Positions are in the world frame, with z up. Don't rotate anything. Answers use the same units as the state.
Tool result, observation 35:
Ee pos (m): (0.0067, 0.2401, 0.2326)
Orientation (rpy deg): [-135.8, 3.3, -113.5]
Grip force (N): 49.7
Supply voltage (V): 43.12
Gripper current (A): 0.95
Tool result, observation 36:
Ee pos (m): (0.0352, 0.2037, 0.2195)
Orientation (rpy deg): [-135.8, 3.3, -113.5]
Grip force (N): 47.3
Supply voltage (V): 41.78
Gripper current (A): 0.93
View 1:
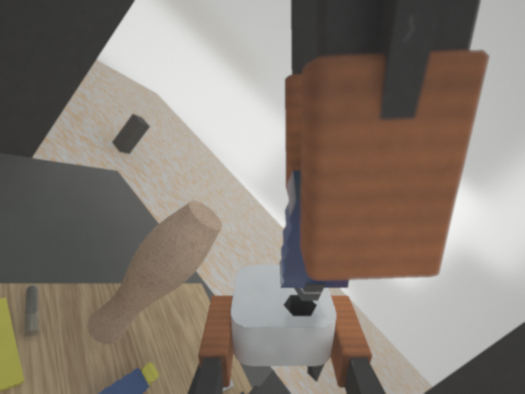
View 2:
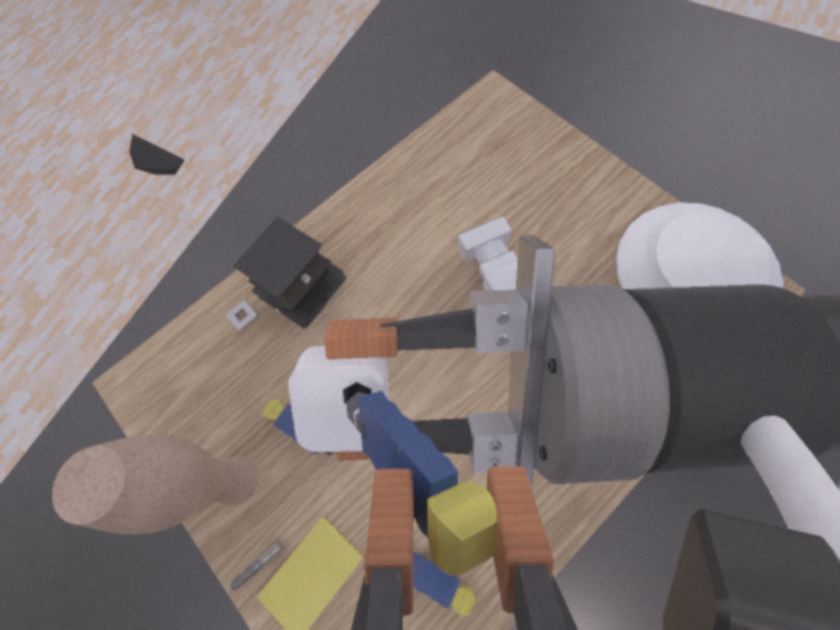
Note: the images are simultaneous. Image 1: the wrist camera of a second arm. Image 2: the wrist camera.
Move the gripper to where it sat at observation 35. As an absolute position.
(0.0067, 0.2401, 0.2326)
